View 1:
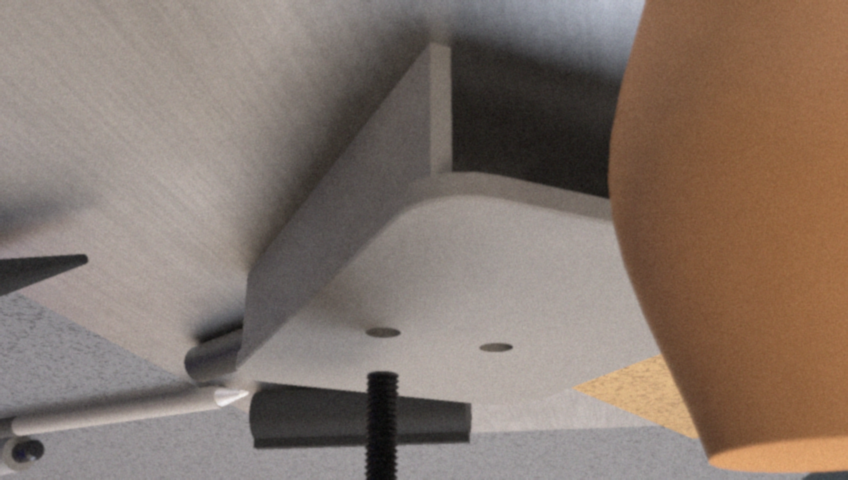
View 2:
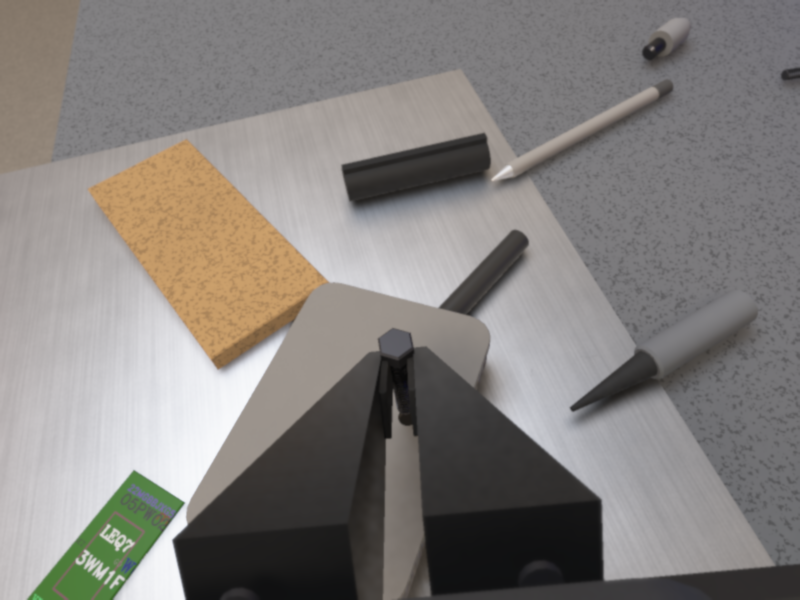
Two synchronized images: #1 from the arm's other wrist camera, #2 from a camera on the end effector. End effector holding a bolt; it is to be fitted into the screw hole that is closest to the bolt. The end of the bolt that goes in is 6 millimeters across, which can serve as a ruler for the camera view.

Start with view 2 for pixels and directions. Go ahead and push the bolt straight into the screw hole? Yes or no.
Yes. It's lined up and straight, so slide it straight in.
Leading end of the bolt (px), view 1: [382, 374]
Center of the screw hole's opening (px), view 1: [383, 332]
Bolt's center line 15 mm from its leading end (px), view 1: [381, 459]
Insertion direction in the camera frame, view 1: [0.00, -0.92, 0.38]
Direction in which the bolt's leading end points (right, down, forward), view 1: [0.00, -0.92, 0.38]
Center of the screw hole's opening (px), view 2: [407, 416]
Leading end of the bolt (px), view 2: [405, 406]
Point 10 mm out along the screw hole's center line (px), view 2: [405, 403]
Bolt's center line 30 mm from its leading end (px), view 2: [398, 359]
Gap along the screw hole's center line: 8 mm
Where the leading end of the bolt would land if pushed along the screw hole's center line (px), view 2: [407, 417]
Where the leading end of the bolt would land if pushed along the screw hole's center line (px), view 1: [383, 332]
